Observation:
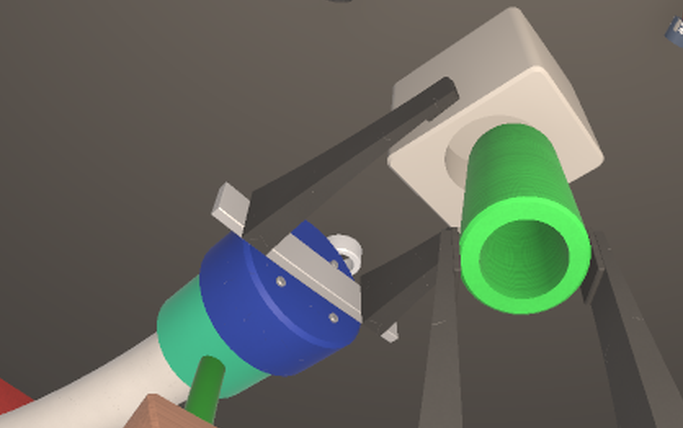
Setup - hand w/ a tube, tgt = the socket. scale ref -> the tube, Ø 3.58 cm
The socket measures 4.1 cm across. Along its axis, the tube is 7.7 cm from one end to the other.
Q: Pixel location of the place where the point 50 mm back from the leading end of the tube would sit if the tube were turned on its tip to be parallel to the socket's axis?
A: (532, 261)

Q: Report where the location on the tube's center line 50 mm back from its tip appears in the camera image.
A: (519, 219)

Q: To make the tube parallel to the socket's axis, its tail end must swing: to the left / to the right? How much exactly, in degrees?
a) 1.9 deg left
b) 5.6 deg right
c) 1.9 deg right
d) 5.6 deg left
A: c

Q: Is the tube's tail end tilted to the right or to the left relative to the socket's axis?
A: left

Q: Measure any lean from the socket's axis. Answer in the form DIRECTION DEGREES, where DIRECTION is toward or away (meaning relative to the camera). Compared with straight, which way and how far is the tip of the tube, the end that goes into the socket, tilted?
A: away 20.2

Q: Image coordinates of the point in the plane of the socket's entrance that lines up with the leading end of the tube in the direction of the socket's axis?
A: (510, 157)

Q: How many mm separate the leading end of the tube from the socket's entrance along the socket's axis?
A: 6 mm

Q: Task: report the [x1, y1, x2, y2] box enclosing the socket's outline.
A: [444, 115, 545, 196]

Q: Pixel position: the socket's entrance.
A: (495, 158)

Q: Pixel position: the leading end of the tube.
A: (513, 167)

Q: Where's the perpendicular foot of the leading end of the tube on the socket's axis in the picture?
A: (497, 167)

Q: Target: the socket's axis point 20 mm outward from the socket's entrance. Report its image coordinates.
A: (501, 190)
